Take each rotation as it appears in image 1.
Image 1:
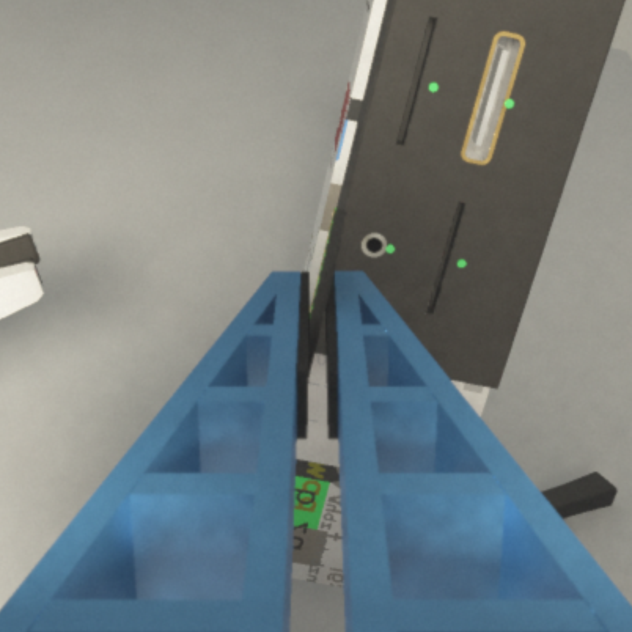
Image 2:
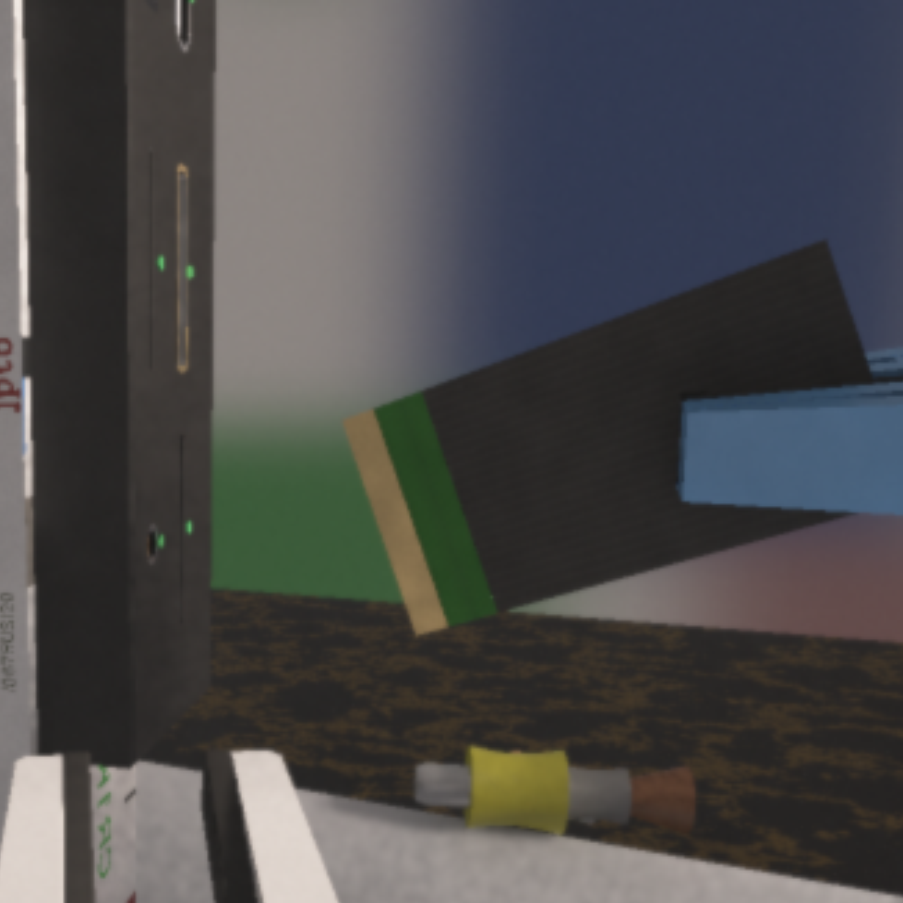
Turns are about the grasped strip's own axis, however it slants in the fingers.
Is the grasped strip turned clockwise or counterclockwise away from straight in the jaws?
clockwise
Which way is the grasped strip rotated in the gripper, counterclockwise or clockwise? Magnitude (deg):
clockwise, 13 deg
